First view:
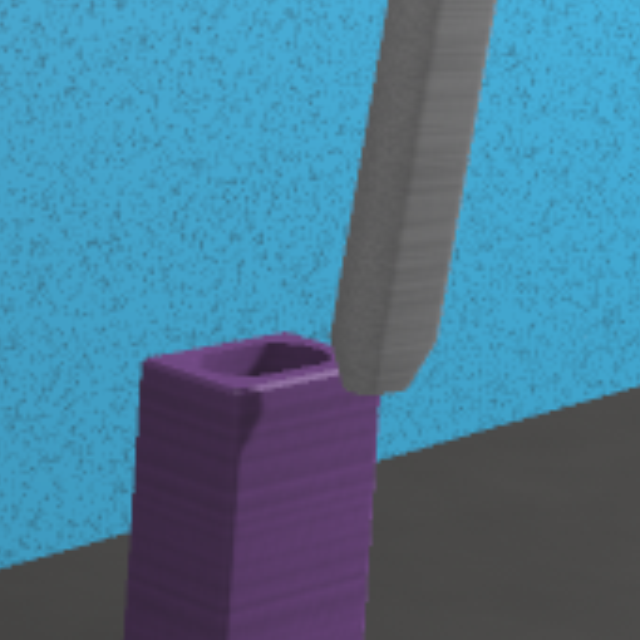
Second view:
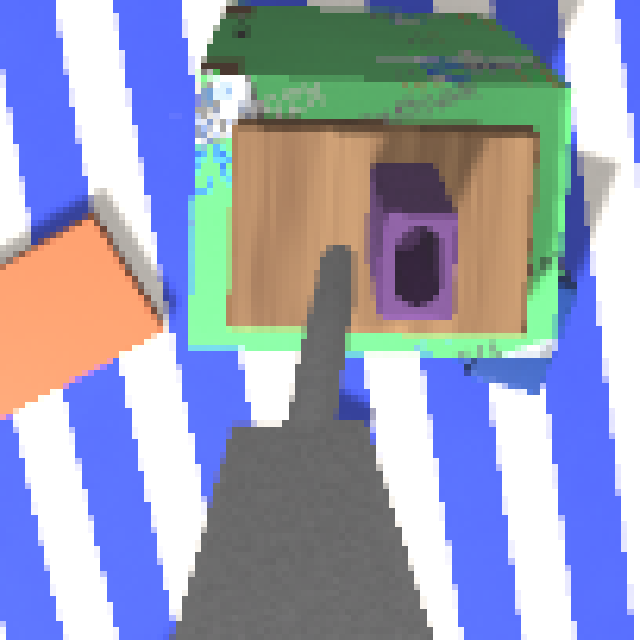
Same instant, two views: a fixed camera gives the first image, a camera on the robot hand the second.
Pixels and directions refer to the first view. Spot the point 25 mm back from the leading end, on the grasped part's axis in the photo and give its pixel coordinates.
(428, 84)
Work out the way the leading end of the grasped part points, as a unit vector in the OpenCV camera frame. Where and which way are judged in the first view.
[-0.17, 0.98, 0.04]
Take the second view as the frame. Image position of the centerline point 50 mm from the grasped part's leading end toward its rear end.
(315, 395)
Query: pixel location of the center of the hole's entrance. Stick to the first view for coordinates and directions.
(262, 359)
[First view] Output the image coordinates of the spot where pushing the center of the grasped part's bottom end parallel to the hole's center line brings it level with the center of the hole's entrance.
(374, 392)
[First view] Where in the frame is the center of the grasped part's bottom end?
(375, 387)
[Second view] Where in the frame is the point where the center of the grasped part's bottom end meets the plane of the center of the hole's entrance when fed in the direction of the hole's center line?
(340, 267)
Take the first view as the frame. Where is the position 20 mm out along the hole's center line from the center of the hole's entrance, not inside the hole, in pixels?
(278, 120)
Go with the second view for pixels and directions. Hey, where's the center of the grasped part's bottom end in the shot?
(340, 268)
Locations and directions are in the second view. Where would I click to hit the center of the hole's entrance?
(418, 267)
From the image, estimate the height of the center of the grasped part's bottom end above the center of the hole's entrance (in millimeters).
0.4 mm
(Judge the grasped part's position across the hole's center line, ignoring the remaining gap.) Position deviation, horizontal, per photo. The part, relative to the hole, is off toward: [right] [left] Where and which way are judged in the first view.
Right
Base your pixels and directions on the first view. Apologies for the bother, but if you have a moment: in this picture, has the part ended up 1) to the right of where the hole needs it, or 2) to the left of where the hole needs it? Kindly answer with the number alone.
1
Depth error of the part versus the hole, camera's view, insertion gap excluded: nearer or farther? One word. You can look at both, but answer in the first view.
nearer
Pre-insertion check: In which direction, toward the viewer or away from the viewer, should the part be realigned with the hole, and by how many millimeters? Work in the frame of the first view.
Away from the viewer, 8.0 mm
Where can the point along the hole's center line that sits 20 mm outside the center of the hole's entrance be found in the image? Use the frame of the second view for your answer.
(430, 304)
